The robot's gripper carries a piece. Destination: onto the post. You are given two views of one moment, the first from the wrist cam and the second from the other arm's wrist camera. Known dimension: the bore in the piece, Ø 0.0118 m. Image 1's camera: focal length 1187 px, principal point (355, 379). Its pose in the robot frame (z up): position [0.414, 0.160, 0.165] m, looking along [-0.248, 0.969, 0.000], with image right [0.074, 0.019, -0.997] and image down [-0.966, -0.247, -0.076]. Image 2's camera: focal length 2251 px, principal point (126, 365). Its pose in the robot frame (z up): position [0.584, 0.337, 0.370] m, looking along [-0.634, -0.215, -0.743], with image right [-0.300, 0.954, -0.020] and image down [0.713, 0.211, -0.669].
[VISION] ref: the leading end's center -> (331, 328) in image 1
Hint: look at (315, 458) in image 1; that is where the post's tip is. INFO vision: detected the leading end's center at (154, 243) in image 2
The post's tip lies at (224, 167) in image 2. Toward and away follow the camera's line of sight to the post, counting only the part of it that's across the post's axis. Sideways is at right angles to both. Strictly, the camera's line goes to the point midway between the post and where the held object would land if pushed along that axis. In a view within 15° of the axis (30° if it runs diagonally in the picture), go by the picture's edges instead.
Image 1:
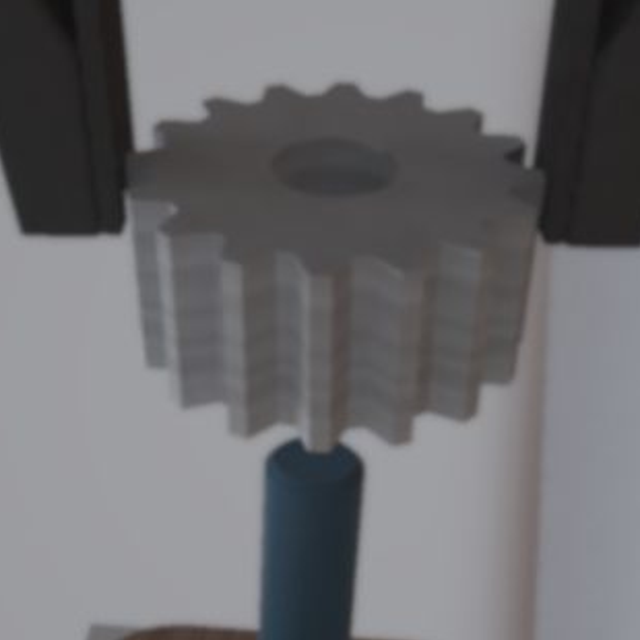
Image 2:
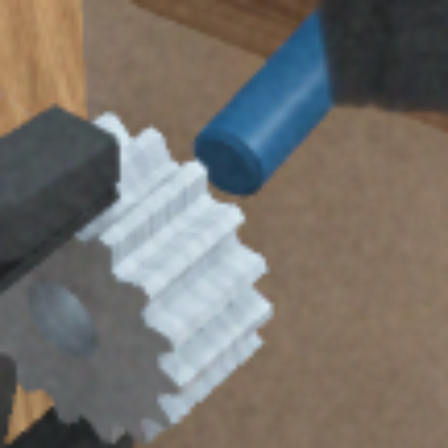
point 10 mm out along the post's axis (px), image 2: (182, 212)
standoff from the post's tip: 16 mm
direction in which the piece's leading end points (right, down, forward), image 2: [0.64, -0.55, 0.53]
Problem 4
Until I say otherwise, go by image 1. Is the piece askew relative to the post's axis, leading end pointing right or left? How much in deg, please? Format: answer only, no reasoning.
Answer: 2° right
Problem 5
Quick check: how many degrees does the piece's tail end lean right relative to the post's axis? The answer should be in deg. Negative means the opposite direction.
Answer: -2
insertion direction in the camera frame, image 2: [0.55, -0.63, 0.55]
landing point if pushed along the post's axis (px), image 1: (323, 461)
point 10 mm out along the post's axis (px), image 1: (320, 377)
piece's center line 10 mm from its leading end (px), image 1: (333, 241)
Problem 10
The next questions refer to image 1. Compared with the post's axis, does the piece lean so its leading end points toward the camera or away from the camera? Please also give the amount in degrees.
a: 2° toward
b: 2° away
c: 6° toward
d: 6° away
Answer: d
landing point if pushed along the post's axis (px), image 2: (220, 170)
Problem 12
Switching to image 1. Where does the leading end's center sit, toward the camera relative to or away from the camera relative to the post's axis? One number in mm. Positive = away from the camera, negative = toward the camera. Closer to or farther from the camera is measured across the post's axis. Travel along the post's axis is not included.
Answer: 0
